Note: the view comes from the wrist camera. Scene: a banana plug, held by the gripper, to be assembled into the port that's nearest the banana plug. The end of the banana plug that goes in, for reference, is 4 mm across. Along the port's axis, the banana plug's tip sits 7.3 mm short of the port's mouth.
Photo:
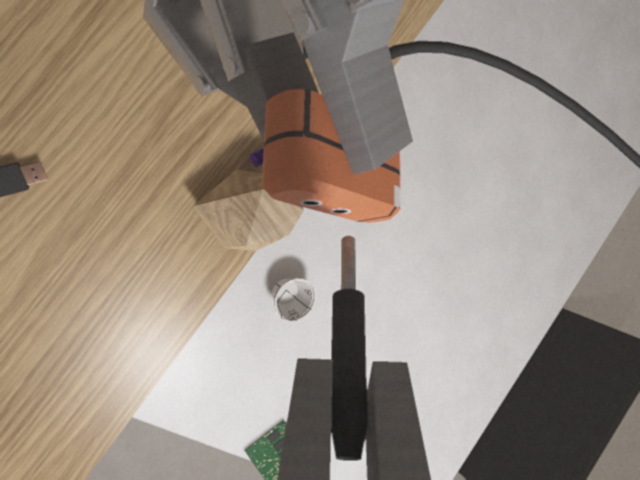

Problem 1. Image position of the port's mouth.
[340, 211]
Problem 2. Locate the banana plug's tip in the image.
[348, 238]
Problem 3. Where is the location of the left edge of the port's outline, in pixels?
[332, 210]
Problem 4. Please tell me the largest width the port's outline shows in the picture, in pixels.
15
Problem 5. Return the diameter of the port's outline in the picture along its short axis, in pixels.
4
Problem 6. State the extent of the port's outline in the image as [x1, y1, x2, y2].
[332, 209, 348, 212]
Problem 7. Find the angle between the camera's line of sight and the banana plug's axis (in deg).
55
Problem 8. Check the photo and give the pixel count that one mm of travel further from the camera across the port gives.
0.9
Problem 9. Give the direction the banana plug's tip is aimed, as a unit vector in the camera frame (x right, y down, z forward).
[0.04, -0.83, 0.56]
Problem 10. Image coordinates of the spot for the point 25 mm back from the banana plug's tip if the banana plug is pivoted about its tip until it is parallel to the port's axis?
[346, 329]
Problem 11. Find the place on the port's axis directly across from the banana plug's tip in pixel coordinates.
[339, 236]
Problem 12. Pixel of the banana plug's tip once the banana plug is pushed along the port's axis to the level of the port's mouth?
[348, 212]
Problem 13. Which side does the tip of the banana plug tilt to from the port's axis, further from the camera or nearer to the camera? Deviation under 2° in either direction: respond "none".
Further
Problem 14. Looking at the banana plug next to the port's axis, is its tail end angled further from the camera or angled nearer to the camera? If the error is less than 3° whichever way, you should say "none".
Nearer
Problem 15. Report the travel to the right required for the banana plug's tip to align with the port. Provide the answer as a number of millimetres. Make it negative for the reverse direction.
-2
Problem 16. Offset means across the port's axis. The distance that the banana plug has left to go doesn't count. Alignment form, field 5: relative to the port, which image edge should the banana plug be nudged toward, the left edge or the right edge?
Left edge
